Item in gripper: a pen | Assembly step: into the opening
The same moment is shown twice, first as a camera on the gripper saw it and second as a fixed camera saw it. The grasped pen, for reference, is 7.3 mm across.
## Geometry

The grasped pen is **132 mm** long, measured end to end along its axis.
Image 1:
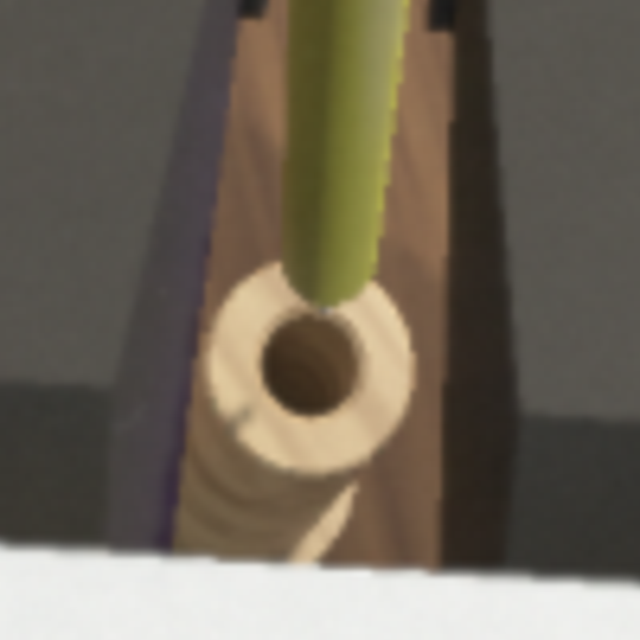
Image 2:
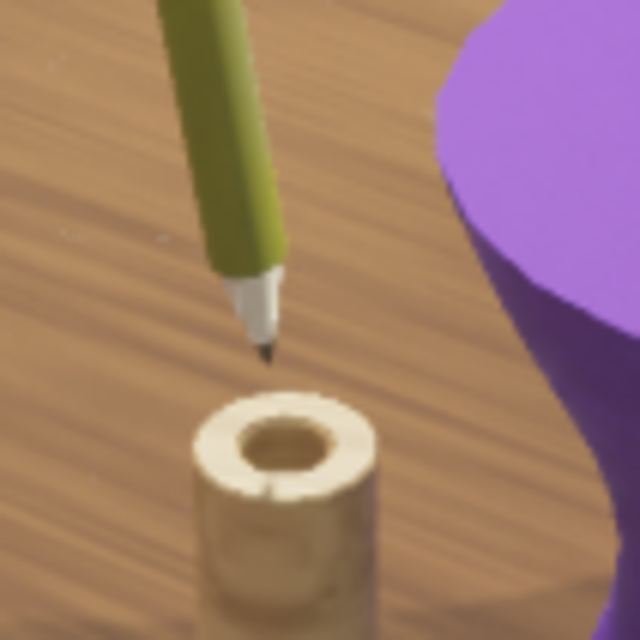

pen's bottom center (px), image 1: (324, 310)
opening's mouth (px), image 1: (310, 363)
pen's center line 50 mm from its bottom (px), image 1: (342, 71)
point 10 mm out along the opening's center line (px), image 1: (333, 330)
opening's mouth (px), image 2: (285, 444)
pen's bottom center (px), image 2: (268, 363)
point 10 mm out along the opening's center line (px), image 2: (285, 356)
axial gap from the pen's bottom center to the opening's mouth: 8.5 mm
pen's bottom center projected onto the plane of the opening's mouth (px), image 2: (269, 437)
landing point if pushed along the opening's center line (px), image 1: (305, 339)
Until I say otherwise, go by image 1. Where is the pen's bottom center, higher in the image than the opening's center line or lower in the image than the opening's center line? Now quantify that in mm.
higher, 1.9 mm
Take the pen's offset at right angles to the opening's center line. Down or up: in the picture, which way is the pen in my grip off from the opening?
up
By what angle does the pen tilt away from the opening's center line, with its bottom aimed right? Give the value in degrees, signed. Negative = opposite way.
+9
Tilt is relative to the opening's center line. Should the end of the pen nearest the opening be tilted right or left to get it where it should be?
left
